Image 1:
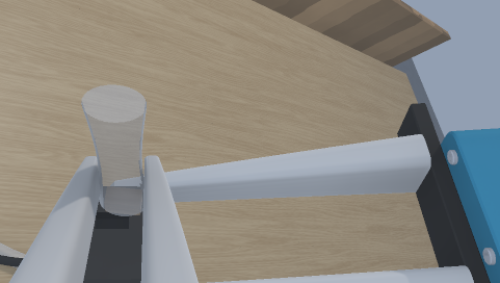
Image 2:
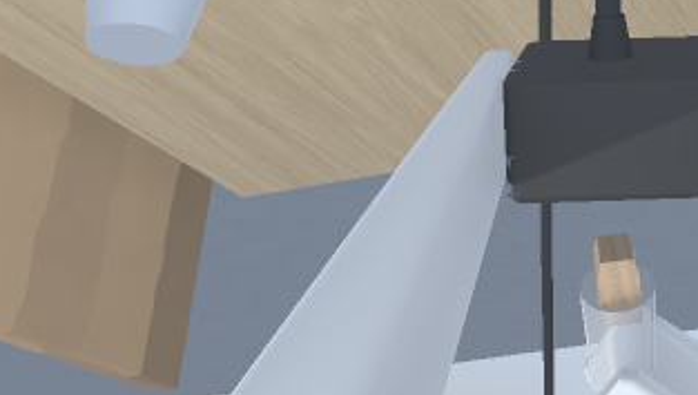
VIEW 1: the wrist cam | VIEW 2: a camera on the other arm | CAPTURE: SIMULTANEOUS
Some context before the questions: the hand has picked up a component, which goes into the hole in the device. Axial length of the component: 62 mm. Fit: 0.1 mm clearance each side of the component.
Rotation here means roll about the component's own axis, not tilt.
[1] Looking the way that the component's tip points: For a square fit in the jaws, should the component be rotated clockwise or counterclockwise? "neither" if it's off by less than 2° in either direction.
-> counterclockwise
